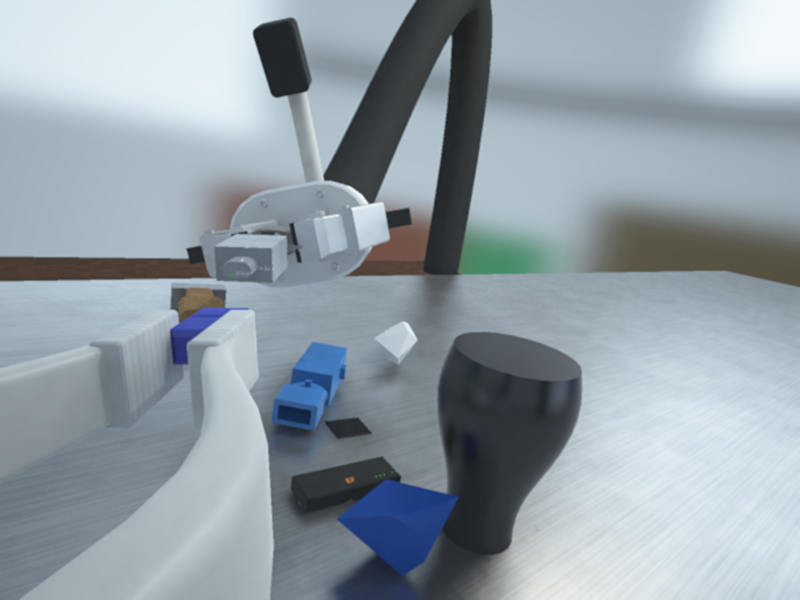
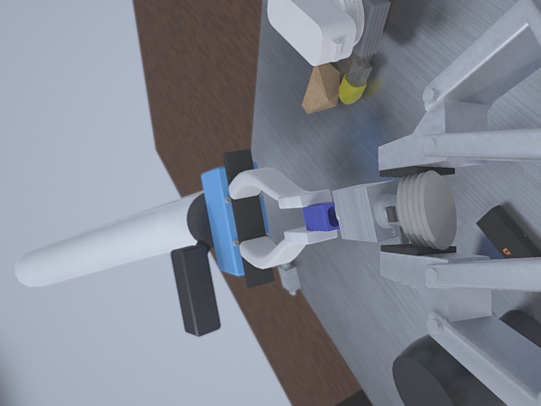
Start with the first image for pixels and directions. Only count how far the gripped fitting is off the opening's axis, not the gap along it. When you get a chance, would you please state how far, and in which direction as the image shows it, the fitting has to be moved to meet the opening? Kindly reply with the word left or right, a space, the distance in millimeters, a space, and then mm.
right 4.4 mm
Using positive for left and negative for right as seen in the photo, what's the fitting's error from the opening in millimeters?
+4.4 mm
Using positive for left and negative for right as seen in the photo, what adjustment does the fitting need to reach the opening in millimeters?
-4.4 mm
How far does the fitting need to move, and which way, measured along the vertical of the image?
12.2 mm toward the bottom
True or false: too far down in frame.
False
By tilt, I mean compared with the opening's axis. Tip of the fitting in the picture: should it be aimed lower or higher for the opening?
higher
